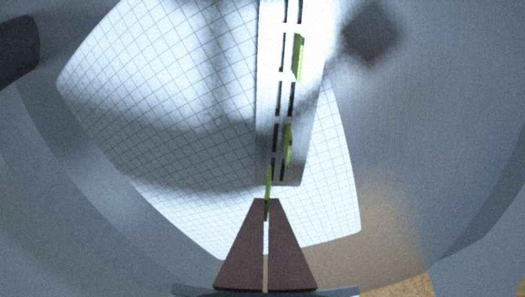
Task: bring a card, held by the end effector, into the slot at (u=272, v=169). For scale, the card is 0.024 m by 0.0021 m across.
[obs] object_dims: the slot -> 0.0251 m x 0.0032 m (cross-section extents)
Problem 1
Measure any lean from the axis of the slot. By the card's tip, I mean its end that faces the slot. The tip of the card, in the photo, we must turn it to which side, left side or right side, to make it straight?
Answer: left
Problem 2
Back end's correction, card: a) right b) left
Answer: a
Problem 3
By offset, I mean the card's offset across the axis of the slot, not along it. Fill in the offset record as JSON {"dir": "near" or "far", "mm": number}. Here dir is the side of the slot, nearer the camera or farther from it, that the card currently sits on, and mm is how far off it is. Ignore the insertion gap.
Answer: {"dir": "near", "mm": 3.7}
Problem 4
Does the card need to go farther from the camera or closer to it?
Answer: Farther from the camera, by 3.7 mm.
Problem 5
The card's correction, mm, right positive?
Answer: 1.9 mm
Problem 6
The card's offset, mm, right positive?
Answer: -1.9 mm
